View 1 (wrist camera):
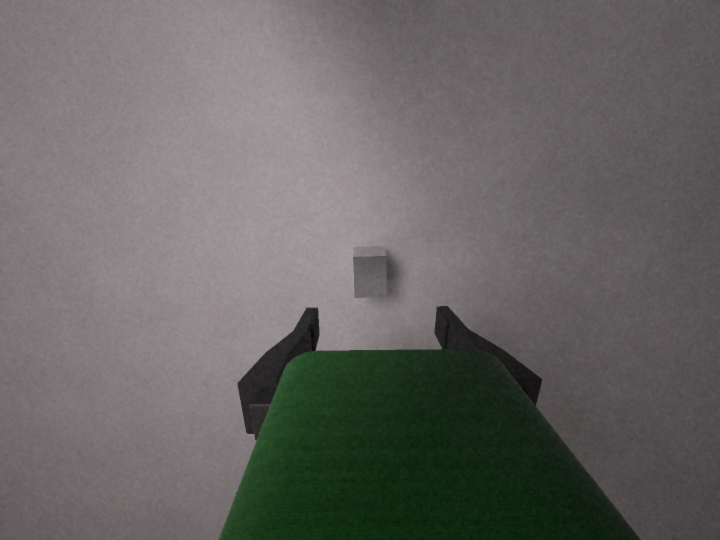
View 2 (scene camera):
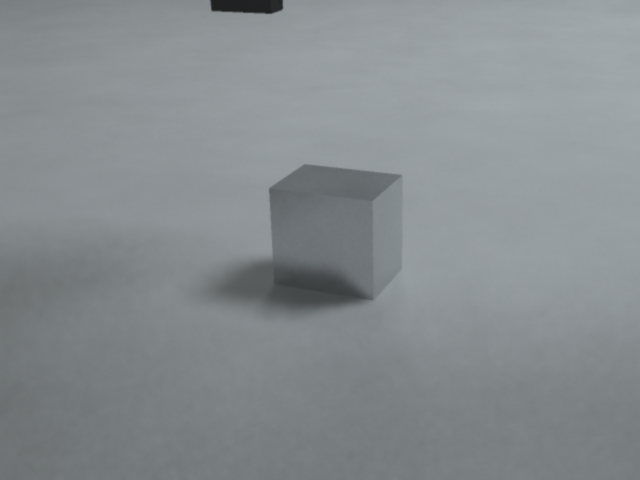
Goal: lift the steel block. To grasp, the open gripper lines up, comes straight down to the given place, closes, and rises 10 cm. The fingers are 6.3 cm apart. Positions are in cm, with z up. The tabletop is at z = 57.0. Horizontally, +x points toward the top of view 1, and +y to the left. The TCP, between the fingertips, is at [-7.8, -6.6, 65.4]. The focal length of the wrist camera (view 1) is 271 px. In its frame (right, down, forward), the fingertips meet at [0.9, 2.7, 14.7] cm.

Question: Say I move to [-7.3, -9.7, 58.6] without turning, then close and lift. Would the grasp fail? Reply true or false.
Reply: true
